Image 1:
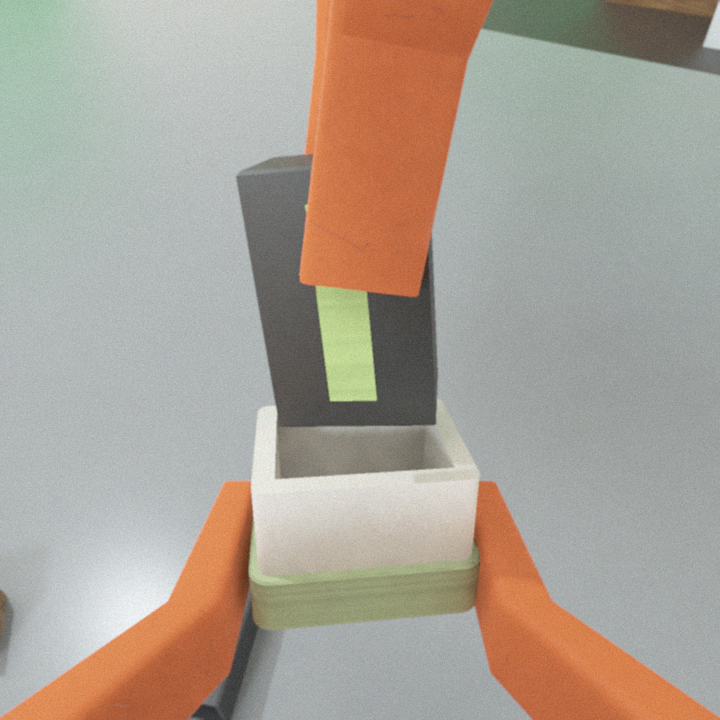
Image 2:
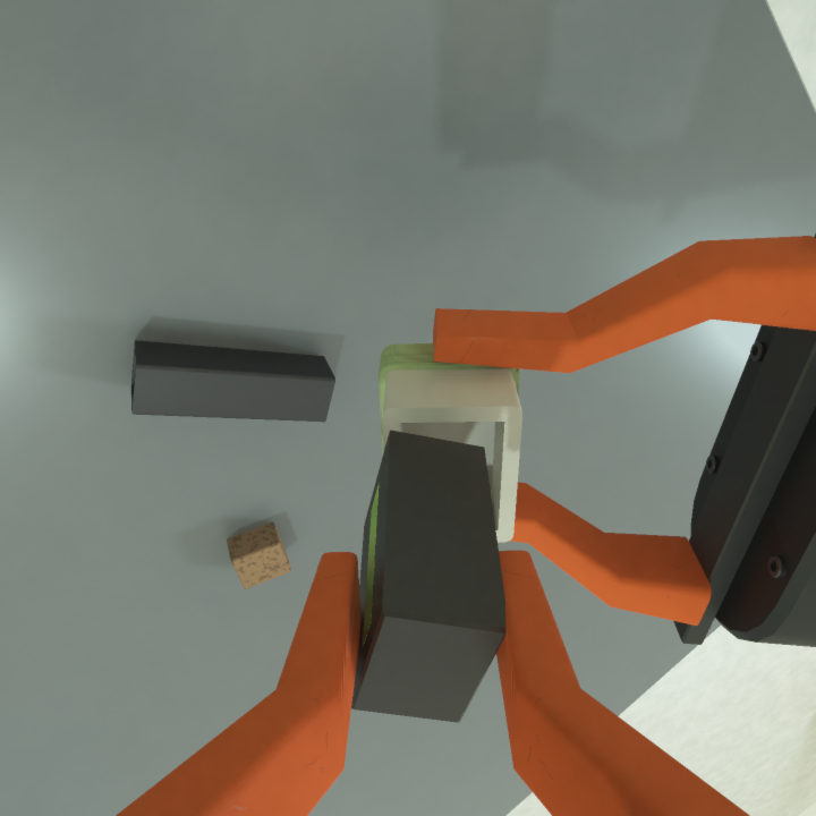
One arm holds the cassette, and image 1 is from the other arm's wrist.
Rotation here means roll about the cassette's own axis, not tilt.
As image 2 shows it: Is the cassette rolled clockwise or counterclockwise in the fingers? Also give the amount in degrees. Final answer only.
14° clockwise

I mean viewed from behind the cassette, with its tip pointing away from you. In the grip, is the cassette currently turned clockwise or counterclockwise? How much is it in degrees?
14° clockwise

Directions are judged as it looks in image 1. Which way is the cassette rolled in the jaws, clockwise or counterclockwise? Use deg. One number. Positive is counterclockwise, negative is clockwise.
-14

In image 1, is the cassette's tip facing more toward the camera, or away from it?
Away

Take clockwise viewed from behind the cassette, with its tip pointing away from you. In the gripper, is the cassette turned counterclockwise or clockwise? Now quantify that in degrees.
14° clockwise
